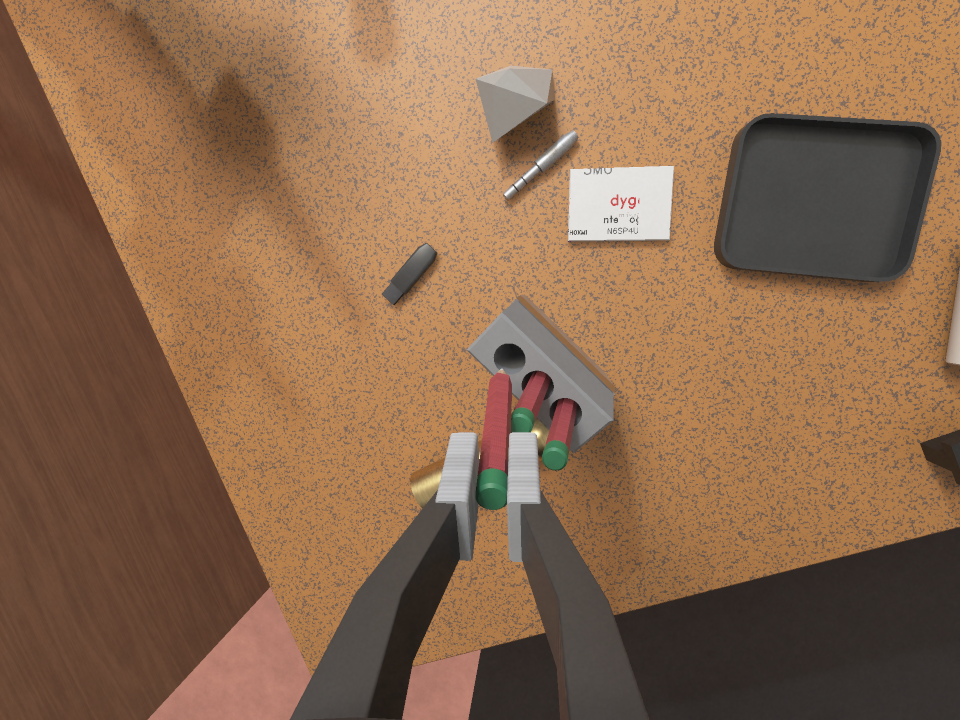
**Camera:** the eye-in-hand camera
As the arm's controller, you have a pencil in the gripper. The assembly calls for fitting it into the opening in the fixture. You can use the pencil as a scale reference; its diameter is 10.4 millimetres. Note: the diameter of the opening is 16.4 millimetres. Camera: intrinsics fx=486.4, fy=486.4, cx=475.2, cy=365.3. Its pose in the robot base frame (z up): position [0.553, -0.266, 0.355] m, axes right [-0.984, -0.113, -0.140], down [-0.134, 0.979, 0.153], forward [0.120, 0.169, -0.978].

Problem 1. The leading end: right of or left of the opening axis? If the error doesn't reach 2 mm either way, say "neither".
neither
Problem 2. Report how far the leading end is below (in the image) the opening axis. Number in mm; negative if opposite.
0
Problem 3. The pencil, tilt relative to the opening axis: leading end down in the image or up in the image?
up
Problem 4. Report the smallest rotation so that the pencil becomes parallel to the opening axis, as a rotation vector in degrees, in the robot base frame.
[8, 11, -2]
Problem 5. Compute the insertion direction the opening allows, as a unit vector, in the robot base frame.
[-0.11, -0.14, -0.98]
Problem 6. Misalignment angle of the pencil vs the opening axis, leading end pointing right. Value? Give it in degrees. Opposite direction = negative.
-10.1
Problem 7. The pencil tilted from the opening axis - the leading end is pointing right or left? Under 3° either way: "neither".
left
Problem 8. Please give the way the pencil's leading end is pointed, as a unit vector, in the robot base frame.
[0.09, -0.27, -0.96]
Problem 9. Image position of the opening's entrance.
(509, 359)
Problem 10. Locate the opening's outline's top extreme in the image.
(509, 343)
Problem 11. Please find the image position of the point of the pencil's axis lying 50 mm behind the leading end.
(497, 426)
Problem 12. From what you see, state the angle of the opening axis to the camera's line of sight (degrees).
18.9°
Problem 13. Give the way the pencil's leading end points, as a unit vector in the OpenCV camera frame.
[0.08, -0.42, 0.90]
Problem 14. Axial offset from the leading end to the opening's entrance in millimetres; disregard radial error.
18 mm
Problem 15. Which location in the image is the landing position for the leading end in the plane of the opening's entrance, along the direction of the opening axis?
(509, 359)
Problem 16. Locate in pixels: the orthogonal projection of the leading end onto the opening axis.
(502, 368)
